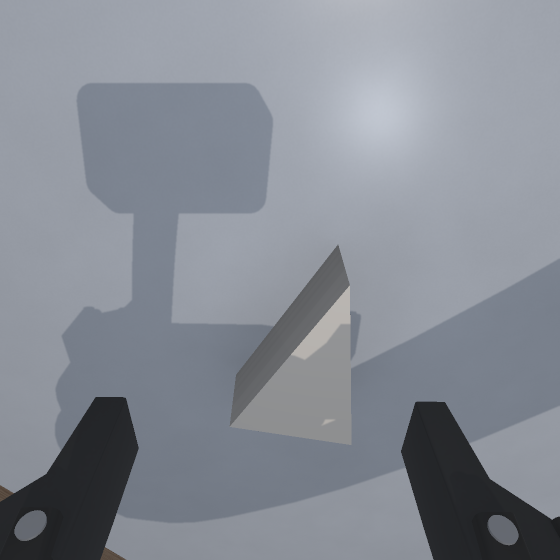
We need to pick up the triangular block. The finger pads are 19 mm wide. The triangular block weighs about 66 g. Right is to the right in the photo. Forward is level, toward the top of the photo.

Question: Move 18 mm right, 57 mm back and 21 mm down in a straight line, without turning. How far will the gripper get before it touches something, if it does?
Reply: All the way
